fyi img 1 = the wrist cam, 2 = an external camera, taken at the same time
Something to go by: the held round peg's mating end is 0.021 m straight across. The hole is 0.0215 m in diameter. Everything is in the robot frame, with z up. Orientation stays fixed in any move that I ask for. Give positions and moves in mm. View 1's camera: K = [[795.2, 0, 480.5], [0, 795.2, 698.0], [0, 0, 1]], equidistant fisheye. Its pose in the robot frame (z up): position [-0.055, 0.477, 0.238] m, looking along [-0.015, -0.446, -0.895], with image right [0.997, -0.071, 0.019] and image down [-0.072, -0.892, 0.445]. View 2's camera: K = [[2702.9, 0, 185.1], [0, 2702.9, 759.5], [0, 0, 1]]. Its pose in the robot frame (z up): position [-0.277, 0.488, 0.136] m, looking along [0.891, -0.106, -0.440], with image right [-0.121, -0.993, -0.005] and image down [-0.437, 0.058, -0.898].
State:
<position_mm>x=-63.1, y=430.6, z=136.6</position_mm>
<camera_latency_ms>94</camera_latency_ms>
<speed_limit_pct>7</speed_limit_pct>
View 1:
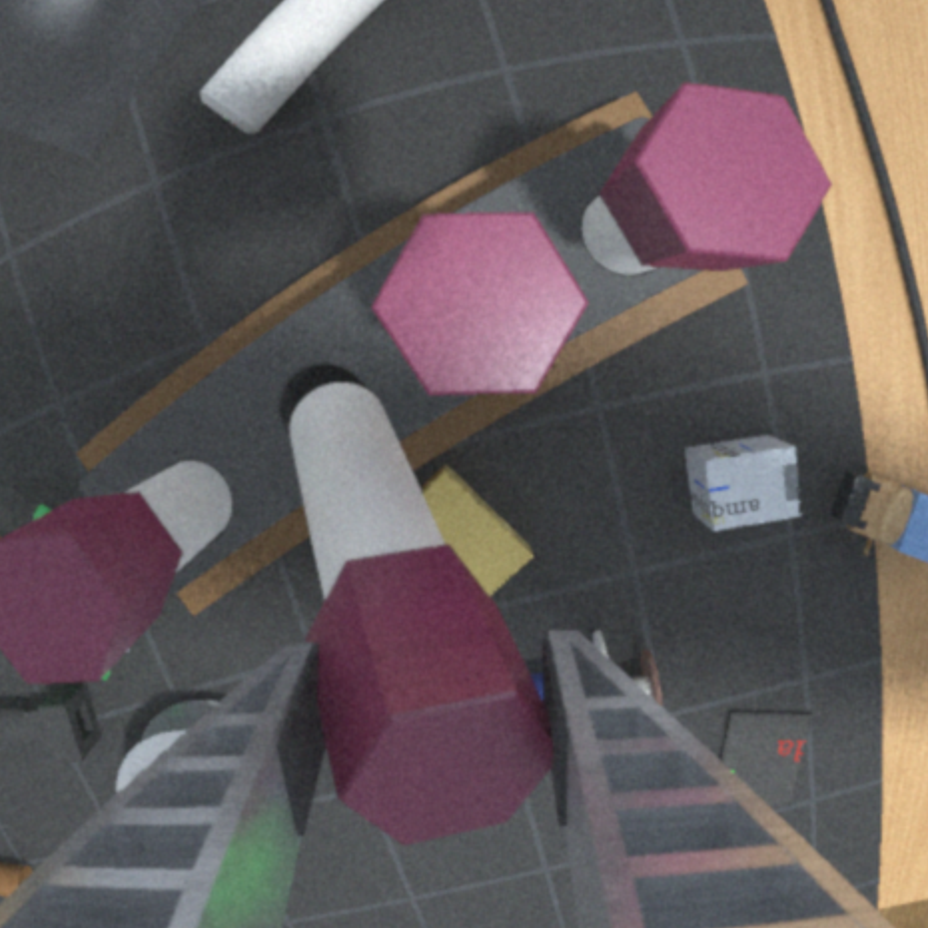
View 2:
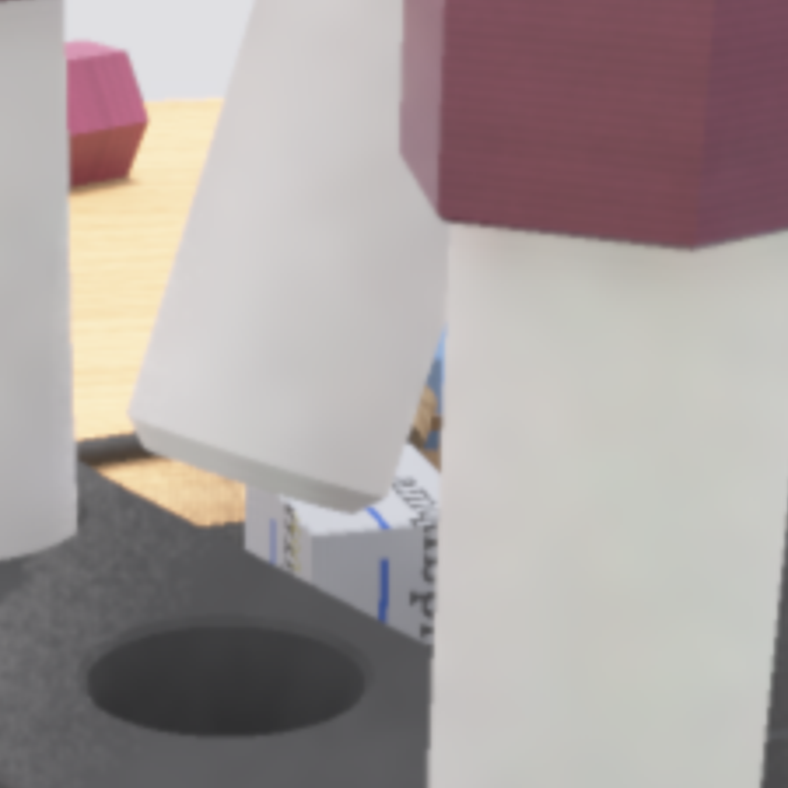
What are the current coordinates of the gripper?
x=-63.1, y=430.6, z=136.6
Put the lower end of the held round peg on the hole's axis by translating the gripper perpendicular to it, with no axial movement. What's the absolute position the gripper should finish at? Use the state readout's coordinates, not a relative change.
x=-68.2, y=433.1, z=136.6
